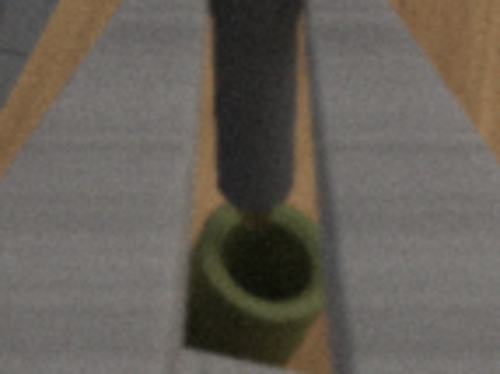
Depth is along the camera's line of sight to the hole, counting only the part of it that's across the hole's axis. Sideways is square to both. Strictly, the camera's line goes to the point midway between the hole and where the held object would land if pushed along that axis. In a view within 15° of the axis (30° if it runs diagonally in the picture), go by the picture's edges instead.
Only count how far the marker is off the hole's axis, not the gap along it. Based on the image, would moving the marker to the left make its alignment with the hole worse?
Yes
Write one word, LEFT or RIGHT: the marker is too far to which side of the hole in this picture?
LEFT
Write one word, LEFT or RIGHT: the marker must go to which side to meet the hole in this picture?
RIGHT
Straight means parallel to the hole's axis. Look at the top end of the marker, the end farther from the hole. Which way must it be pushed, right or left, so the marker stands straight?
Right
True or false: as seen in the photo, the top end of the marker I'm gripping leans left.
True
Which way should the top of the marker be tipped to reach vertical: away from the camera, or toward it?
away
